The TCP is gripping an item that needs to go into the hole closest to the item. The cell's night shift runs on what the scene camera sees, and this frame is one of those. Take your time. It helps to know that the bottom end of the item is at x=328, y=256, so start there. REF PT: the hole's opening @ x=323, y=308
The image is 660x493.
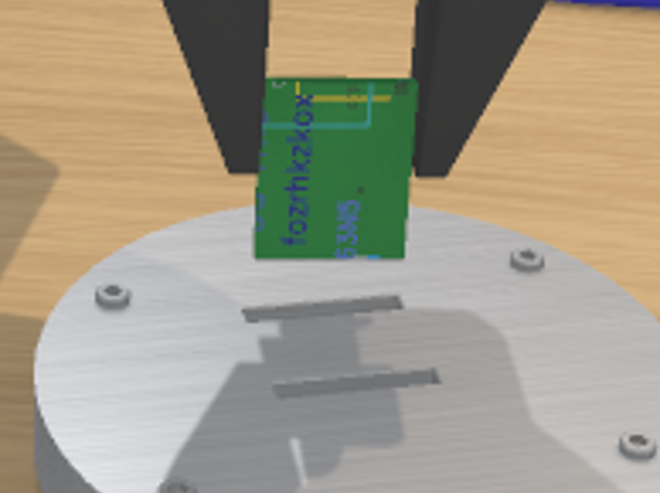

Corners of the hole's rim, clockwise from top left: x=242, y=308, x=396, y=294, x=403, y=308, x=248, y=322
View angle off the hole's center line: 56°

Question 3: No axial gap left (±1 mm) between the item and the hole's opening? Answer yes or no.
No
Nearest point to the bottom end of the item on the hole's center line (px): x=327, y=252
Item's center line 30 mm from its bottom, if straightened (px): x=341, y=91
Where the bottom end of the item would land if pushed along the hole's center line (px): x=324, y=311

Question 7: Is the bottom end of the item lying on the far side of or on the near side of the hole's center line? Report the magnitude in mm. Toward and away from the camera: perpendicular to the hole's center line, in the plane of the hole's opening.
Near side, 1.1 mm

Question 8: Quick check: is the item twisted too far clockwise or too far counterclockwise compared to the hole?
clockwise

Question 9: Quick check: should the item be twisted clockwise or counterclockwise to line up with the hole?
counterclockwise
